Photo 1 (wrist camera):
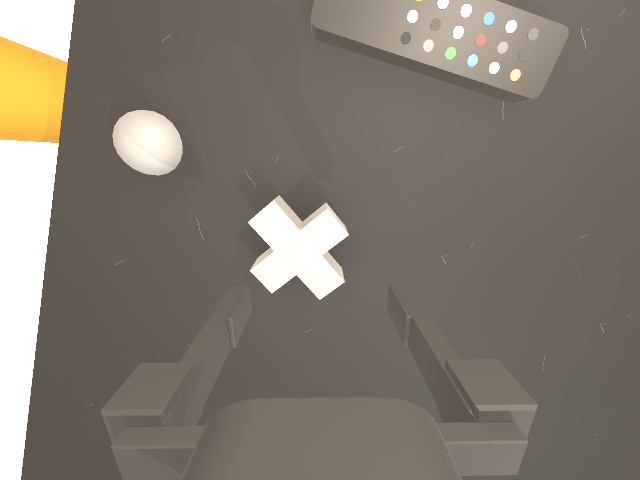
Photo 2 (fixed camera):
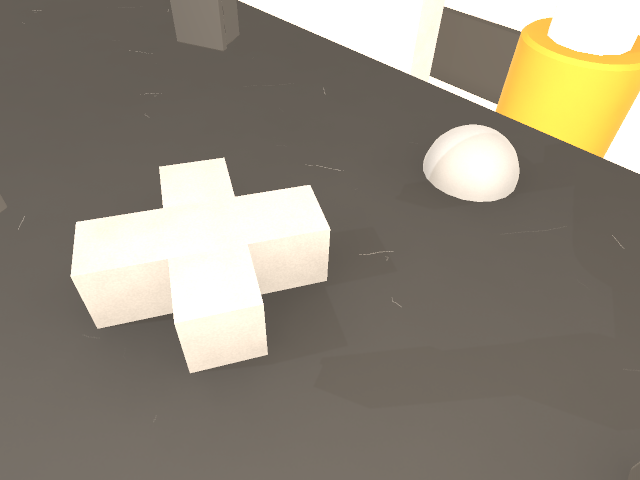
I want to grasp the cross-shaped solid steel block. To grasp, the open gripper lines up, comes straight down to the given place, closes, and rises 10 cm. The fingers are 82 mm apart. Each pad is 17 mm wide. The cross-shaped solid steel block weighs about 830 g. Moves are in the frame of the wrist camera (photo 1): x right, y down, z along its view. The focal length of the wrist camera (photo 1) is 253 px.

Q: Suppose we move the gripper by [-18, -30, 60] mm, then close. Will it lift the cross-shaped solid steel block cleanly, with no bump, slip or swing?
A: Yes.

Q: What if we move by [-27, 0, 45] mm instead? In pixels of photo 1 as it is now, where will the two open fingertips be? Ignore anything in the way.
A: [232, 284] and [337, 283]

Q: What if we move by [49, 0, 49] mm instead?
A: [329, 283] and [432, 282]

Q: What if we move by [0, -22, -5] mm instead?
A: [248, 261] and [389, 260]

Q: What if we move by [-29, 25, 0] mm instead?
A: [201, 339] and [338, 337]

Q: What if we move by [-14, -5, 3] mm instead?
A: [228, 288] and [362, 287]

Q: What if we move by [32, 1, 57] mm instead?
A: [309, 283] and [408, 282]

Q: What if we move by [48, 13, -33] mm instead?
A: [334, 342] and [508, 340]
